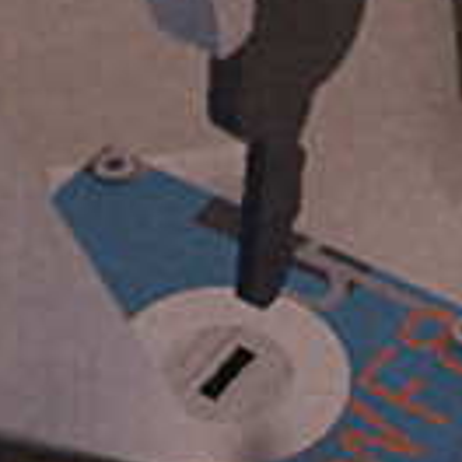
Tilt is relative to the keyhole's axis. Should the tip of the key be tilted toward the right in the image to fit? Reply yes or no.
yes
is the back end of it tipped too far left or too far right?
right
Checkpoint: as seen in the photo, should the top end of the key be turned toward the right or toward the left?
left
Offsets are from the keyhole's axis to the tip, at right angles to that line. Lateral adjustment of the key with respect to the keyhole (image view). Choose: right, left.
Left
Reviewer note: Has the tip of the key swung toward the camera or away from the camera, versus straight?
The tip has swung 2° away from the camera.
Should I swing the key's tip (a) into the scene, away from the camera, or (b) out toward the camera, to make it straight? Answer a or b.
b
